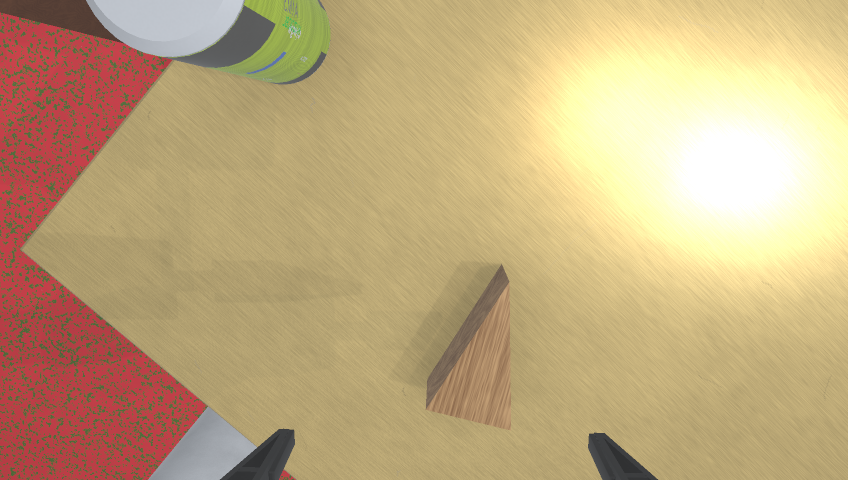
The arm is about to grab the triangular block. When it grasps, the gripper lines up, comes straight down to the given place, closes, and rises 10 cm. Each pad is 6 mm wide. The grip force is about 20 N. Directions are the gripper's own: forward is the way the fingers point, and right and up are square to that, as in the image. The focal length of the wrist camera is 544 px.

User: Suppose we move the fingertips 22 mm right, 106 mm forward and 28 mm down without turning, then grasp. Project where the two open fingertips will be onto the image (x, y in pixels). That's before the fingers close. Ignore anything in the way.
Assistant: [392, 371] and [574, 372]

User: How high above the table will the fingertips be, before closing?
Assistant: 40 mm

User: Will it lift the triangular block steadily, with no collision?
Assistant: No.

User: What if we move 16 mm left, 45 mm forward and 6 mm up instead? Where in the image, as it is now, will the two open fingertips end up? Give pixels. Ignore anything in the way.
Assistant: [283, 360] and [518, 362]

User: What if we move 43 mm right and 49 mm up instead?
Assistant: [424, 296] and [740, 297]
